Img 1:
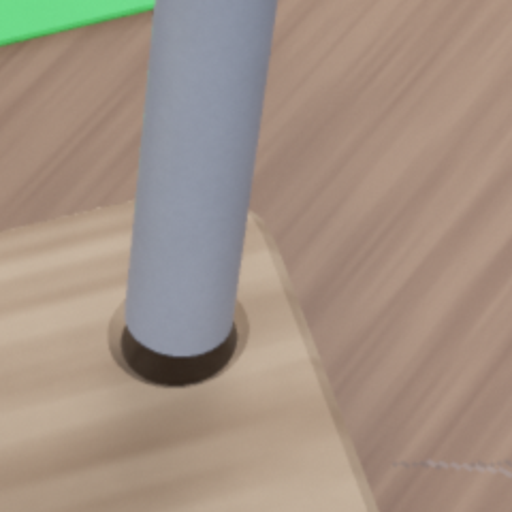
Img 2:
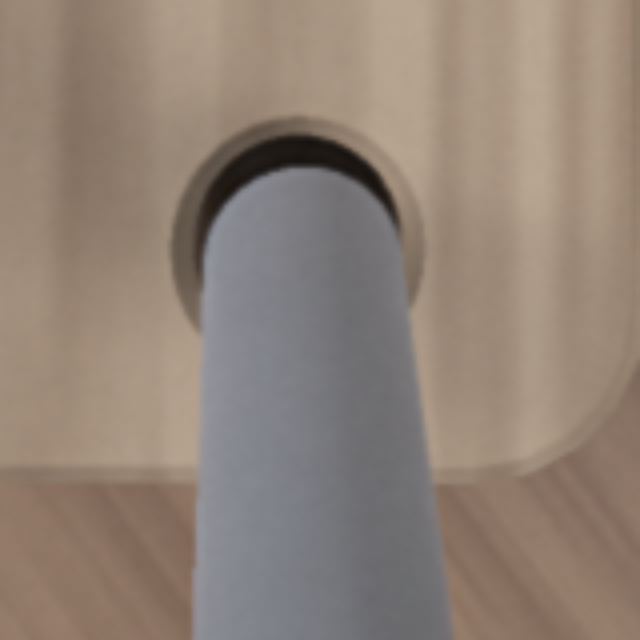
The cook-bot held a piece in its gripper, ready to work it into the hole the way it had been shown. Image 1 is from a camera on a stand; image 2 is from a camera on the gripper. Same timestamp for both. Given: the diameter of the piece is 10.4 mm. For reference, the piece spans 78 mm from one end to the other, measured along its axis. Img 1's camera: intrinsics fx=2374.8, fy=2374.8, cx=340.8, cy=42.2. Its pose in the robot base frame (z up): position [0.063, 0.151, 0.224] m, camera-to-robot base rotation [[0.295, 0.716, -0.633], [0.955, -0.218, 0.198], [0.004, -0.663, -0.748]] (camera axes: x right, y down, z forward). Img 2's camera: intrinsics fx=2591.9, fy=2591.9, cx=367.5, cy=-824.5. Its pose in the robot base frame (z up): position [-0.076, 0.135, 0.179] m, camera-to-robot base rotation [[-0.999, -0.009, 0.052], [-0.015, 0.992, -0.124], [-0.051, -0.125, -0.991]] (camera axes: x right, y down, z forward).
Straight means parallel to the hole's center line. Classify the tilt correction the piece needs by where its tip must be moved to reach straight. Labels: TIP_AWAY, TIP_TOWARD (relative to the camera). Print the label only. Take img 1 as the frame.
TIP_AWAY

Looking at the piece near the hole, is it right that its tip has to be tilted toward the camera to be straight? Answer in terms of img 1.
No

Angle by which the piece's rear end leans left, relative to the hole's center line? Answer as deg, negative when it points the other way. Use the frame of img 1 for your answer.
-9
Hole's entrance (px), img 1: [178, 331]
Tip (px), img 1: [178, 315]
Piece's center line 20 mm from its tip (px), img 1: [196, 162]
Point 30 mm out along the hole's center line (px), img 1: [155, 113]
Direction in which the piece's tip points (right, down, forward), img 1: [-0.13, 0.76, 0.64]
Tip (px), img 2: [302, 265]
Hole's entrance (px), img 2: [298, 248]
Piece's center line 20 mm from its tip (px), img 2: [314, 468]
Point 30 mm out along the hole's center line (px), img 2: [299, 454]
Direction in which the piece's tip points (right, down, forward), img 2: [-0.05, -0.04, 1.00]
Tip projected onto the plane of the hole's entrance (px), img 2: [302, 253]
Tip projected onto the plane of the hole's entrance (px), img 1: [180, 329]

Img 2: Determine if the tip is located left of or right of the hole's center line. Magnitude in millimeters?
0 mm

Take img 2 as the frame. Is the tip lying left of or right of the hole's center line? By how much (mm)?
0 mm
